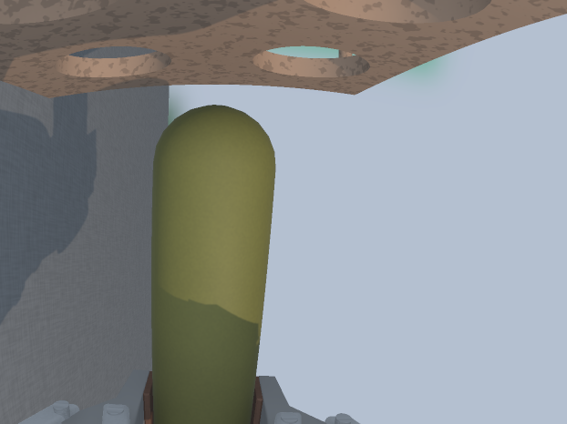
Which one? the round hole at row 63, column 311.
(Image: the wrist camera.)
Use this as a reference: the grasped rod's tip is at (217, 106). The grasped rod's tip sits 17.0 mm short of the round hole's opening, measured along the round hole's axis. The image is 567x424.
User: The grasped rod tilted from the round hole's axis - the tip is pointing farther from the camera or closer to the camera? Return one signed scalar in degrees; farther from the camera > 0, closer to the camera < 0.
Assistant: 0
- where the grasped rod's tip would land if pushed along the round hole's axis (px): (217, 46)
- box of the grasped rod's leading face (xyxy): [205, 104, 229, 108]
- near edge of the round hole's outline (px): (318, 46)
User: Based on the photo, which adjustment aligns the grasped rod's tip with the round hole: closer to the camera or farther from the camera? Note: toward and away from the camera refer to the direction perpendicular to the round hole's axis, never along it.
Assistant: farther
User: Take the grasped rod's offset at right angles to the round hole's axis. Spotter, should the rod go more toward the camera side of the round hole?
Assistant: No
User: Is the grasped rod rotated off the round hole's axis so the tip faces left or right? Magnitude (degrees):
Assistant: right, 3°
